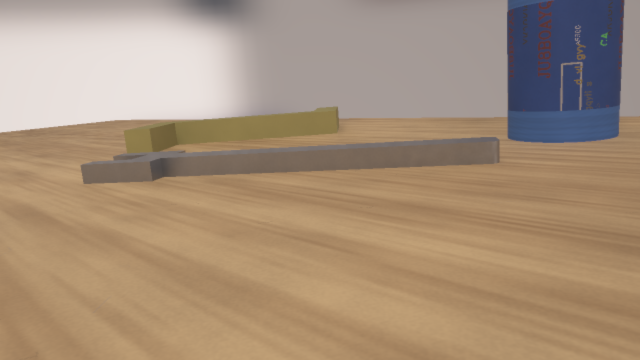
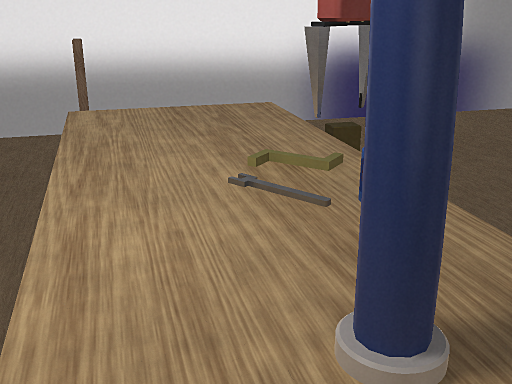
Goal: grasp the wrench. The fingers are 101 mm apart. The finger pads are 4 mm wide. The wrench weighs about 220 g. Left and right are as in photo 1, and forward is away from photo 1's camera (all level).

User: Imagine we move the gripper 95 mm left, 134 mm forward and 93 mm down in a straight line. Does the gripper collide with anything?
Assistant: No.
